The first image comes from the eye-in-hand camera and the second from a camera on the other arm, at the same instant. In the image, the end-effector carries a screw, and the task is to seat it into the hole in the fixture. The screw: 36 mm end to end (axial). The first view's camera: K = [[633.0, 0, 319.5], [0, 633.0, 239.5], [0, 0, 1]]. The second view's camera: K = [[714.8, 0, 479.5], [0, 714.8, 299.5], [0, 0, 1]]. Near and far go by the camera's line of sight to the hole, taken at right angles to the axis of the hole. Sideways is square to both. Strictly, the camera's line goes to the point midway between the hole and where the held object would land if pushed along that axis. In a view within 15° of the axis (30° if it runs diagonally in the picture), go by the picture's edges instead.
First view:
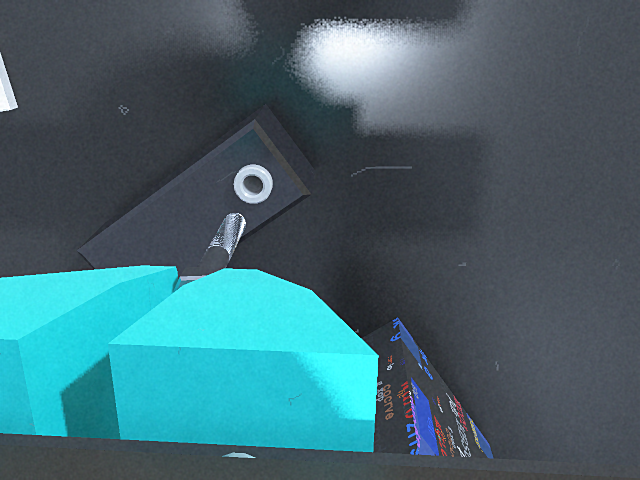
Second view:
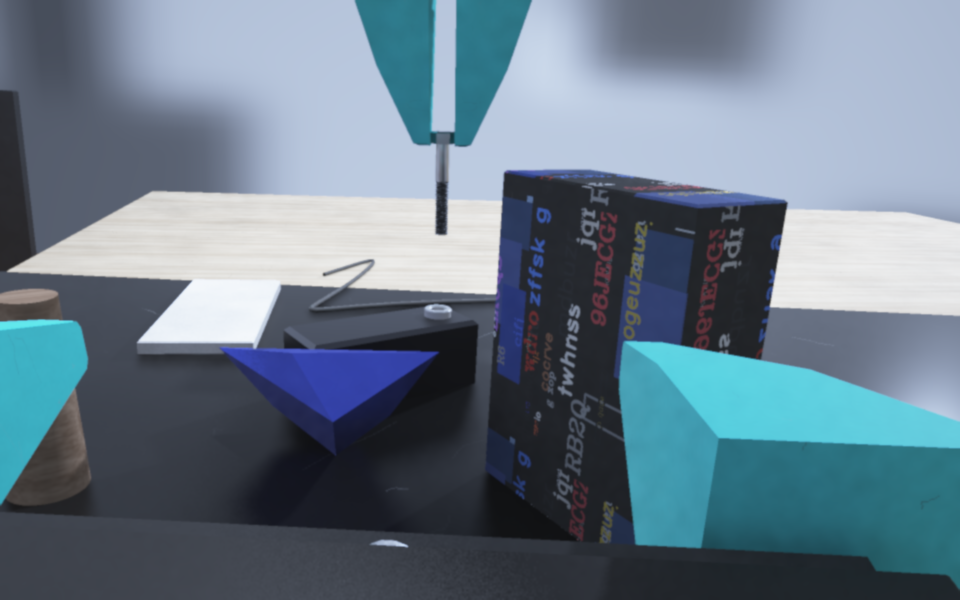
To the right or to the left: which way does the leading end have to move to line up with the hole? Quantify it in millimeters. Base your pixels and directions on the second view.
0 mm
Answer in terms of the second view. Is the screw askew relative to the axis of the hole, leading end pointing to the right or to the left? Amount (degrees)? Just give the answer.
Right, 1°
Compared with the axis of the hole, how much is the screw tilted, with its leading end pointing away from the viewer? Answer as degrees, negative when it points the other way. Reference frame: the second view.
0
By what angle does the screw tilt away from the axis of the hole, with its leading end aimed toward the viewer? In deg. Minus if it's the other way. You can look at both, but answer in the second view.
0
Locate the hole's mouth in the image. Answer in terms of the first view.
[252, 186]
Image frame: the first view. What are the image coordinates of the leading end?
[235, 222]
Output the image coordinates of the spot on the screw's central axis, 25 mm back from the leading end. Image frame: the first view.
[210, 269]
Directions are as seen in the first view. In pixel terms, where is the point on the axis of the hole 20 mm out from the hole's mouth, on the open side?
[240, 210]
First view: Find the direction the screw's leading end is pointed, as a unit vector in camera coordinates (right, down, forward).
[0.06, -0.38, 0.92]
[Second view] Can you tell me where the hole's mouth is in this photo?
[437, 308]
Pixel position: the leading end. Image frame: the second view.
[441, 234]
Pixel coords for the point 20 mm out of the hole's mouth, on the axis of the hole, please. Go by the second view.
[440, 255]
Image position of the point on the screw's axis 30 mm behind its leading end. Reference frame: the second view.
[442, 150]
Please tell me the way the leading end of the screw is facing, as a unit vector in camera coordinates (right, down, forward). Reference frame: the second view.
[-0.03, 0.96, 0.28]
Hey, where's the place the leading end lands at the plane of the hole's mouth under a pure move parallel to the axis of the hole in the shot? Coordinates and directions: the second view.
[438, 308]
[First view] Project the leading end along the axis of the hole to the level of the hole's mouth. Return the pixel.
[252, 186]
